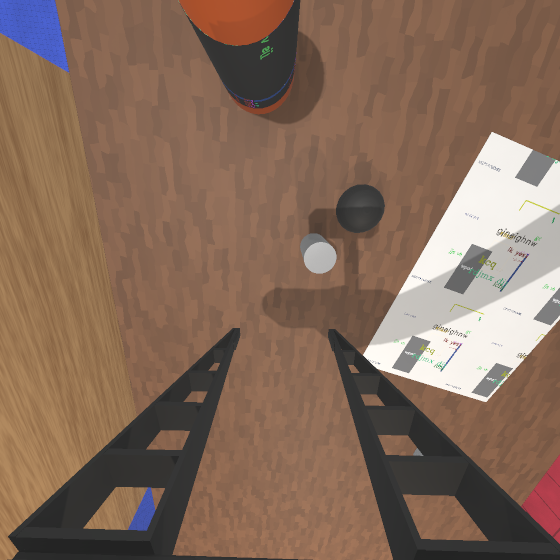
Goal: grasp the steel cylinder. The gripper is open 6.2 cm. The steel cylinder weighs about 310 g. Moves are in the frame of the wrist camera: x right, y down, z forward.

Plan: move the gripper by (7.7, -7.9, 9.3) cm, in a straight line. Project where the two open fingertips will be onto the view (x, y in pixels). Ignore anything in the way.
(323, 242) and (379, 242)

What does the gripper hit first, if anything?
The steel cylinder
